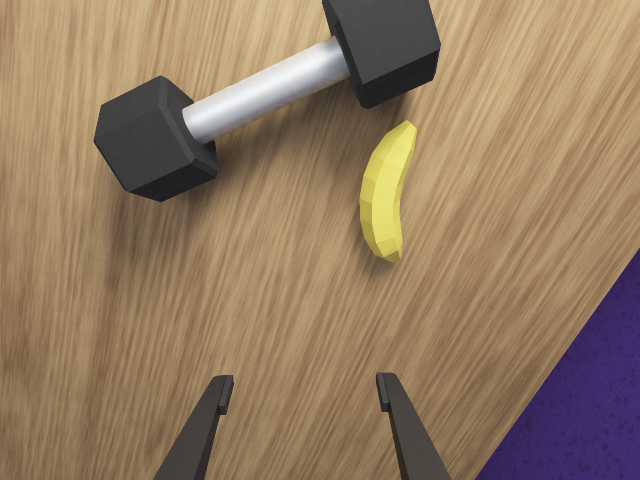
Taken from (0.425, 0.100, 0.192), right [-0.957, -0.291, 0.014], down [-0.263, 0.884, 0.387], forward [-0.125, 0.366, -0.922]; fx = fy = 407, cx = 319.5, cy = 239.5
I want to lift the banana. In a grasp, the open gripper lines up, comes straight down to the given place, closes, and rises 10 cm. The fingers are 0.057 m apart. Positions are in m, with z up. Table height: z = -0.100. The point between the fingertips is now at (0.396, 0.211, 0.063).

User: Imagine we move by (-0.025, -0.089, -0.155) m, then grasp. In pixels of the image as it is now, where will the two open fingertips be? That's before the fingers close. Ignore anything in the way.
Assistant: (339, 127) and (423, 126)

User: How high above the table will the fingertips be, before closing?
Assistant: 0.008 m

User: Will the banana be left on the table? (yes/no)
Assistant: yes

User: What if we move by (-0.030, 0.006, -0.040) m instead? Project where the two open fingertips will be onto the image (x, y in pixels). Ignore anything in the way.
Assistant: (303, 345) and (415, 344)

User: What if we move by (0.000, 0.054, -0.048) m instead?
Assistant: (228, 392) and (330, 390)

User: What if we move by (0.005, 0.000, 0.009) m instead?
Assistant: (216, 392) and (366, 390)

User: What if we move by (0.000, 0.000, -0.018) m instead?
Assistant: (241, 350) and (370, 348)
